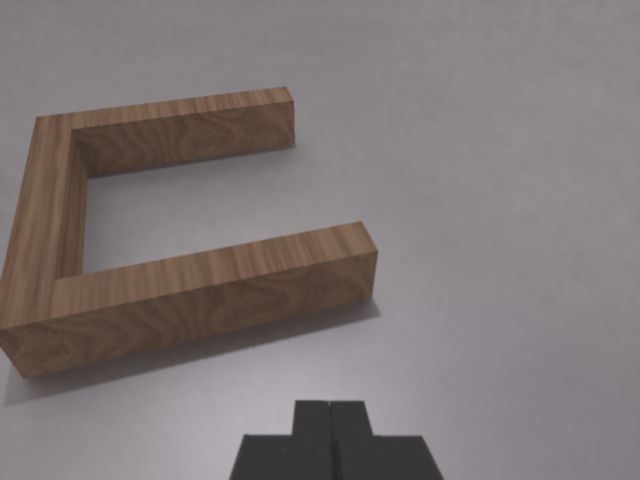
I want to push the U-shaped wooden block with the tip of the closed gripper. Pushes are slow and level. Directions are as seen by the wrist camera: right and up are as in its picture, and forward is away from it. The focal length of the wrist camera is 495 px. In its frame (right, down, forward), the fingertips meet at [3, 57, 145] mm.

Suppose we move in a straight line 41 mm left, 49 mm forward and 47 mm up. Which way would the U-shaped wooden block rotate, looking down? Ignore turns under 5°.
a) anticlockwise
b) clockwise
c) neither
c
